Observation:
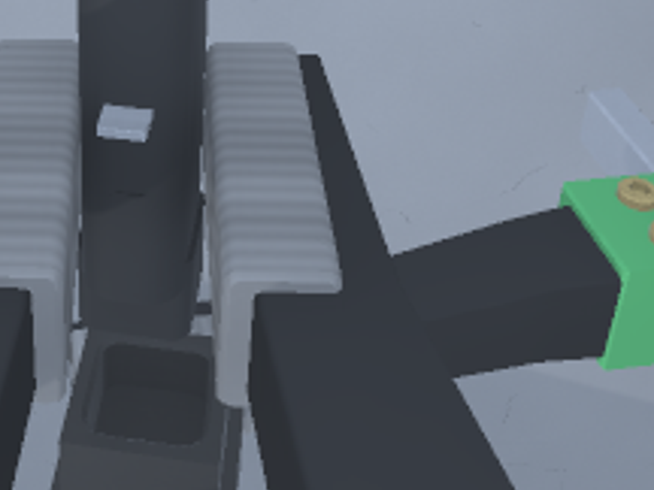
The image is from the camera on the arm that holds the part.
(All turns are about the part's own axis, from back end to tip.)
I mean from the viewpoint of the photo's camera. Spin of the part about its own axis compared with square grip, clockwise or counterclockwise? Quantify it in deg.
clockwise, 10°

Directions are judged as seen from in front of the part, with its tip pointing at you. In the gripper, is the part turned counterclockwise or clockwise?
counterclockwise

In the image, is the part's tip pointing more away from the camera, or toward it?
away

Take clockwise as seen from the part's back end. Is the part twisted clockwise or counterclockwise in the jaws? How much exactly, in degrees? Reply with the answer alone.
clockwise, 10°
